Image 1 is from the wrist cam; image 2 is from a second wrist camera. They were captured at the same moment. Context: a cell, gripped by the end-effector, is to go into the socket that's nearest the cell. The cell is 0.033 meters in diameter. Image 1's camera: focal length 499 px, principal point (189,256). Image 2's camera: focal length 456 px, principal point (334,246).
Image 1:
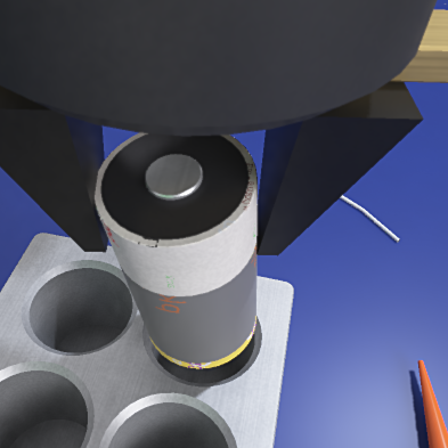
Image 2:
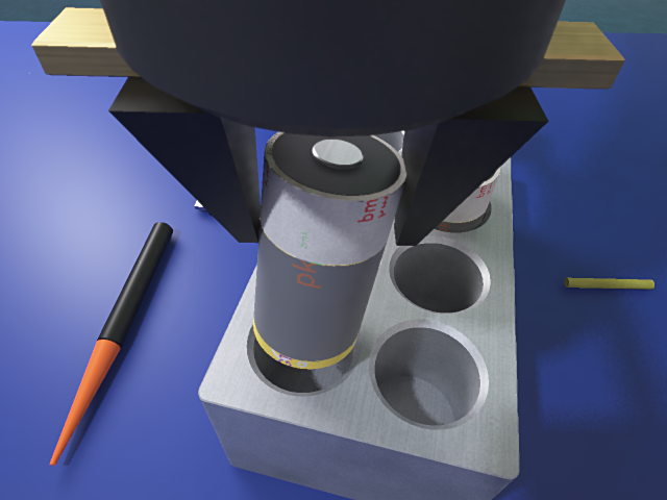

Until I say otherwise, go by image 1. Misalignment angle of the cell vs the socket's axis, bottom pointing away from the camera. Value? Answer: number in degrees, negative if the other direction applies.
+7.2
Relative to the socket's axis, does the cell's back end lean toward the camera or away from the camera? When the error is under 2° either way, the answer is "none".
toward
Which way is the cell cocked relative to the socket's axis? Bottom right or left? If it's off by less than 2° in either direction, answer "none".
right
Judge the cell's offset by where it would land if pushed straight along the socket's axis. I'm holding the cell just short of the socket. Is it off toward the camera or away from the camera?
It's off toward the camera.
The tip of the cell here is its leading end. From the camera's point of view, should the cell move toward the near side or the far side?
Toward the far side.
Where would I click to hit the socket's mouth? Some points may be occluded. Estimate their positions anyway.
(202,331)
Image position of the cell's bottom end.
(201,316)
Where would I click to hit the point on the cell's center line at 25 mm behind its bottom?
(192,273)
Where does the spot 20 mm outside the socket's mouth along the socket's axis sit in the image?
(205,293)
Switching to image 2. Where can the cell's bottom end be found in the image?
(306,324)
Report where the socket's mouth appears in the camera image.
(304,341)
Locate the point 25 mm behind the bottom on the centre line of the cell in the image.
(316,268)
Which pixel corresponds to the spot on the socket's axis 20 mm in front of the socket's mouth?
(302,306)
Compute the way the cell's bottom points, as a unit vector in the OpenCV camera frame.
[-0.16, 0.74, 0.65]
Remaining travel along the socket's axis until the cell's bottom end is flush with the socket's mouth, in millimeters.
9.3 mm
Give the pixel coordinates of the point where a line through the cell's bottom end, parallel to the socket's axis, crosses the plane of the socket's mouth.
(306,339)
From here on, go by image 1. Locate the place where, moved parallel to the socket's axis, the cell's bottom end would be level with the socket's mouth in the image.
(199,332)
